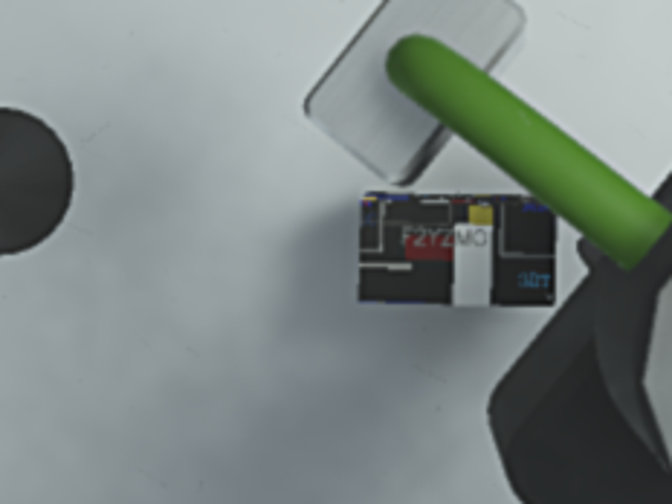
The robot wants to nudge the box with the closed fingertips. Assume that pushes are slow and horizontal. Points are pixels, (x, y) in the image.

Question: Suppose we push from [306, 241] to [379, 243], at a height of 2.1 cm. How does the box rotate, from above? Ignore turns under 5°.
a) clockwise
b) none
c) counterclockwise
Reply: b
